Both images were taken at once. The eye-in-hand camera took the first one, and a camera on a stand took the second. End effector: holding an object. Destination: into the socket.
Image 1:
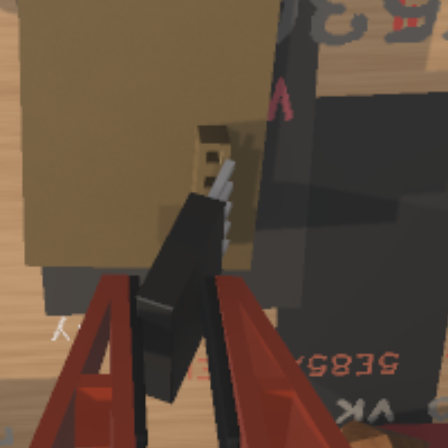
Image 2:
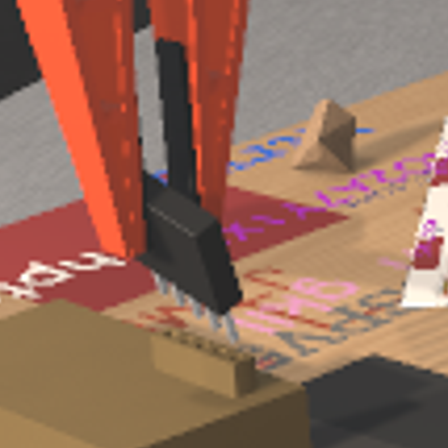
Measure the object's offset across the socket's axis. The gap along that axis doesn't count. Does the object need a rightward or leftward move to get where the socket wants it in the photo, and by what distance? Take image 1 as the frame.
Leftward, 3 mm
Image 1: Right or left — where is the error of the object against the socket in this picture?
Right
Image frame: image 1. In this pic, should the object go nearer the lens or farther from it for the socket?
Farther
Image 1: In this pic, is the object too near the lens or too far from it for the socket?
Too near
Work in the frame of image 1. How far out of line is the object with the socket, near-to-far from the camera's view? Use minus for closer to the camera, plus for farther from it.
-3 mm
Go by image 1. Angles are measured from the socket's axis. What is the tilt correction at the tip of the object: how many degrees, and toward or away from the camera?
12° away from the camera
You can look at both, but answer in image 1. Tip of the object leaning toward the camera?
Yes
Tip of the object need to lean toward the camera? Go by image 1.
No
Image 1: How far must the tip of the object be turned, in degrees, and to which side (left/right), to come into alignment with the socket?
27 degrees, left
